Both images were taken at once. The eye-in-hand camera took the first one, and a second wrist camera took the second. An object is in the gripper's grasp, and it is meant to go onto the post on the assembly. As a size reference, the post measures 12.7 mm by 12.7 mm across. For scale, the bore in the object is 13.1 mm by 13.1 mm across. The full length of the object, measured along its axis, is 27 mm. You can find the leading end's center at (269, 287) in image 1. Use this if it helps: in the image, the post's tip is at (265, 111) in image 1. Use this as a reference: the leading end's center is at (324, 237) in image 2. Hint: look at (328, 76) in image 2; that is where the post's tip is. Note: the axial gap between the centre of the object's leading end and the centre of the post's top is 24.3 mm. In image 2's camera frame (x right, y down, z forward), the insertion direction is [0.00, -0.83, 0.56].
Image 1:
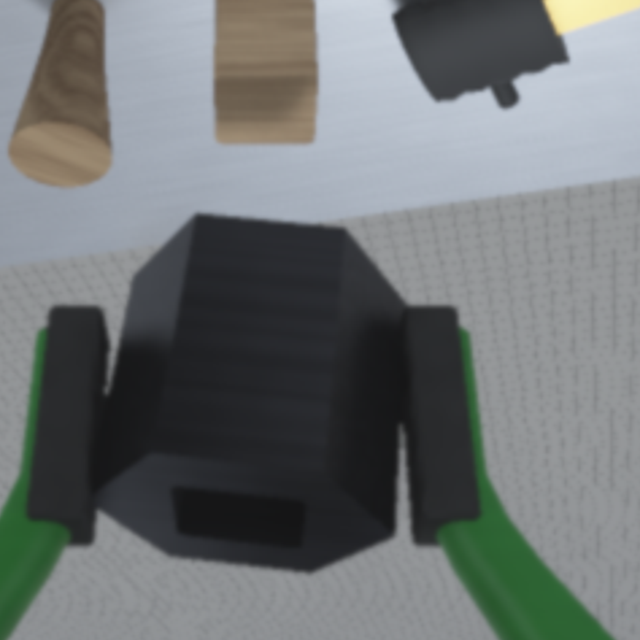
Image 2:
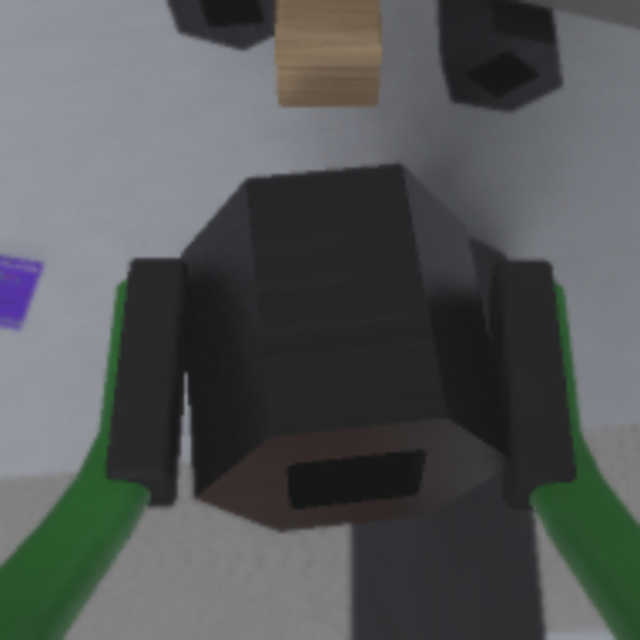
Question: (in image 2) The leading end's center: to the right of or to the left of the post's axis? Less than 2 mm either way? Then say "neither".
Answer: neither
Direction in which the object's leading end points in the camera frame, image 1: [0.12, -0.80, 0.58]
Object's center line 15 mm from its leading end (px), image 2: (340, 363)
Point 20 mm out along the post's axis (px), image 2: (327, 216)
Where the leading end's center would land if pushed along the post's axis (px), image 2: (325, 63)
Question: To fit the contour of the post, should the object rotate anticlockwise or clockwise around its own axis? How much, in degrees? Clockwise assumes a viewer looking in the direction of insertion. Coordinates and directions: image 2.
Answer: 0°
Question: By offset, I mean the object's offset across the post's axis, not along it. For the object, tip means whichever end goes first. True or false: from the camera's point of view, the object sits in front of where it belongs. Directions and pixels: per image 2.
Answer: True
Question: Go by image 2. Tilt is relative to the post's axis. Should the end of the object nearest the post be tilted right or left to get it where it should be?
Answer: right
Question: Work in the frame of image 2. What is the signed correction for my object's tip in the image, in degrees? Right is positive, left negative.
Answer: 7°
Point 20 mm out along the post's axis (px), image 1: (266, 244)
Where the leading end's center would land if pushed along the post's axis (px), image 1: (267, 124)
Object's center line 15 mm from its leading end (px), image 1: (253, 407)
